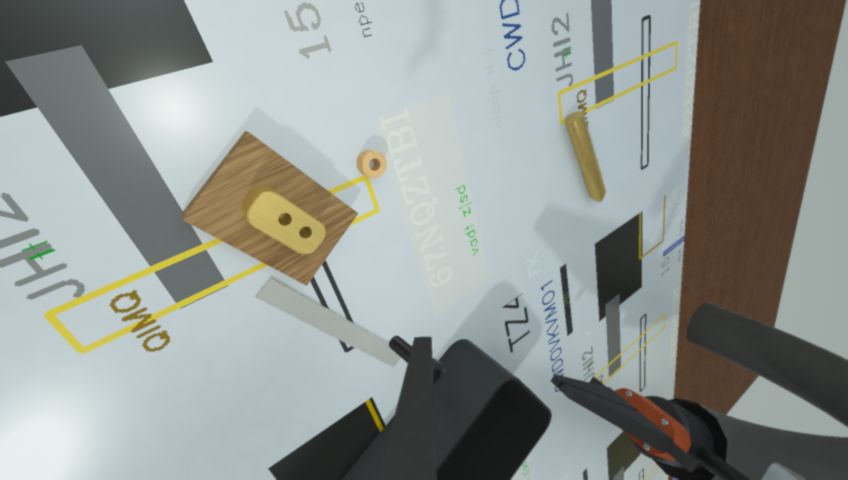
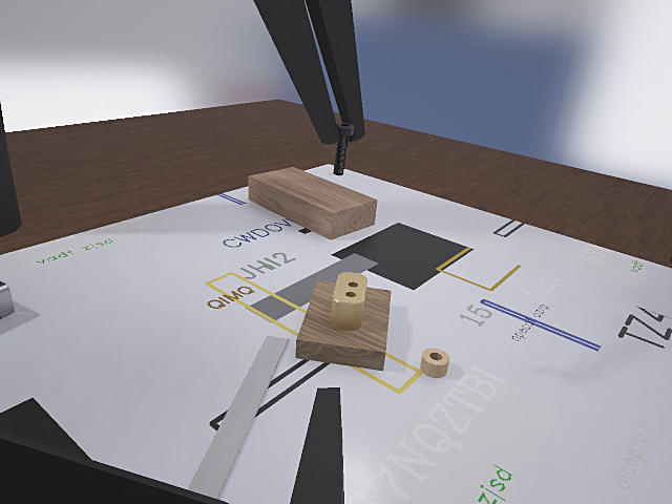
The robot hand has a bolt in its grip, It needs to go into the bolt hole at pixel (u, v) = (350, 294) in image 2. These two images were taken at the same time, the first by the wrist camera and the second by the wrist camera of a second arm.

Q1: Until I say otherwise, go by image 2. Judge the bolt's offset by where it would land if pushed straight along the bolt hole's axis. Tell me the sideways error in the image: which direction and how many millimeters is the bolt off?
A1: Left, 13.6 mm
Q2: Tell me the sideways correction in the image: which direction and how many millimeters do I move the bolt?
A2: Right, 13.6 mm
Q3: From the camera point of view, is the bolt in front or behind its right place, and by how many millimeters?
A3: In front, 21.5 mm
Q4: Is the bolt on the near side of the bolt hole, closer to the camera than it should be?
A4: Yes
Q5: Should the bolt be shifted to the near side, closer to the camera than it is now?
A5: No
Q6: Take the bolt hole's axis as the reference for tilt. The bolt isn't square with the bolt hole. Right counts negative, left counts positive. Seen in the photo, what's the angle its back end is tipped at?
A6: -4°
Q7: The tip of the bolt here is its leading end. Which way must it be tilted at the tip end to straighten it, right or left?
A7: right
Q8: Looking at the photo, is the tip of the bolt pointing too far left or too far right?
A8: It's pointing too far left.
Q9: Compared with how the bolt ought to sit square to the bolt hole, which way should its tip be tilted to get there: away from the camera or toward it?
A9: Toward it
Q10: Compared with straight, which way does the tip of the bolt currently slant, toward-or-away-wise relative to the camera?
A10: Away from the camera
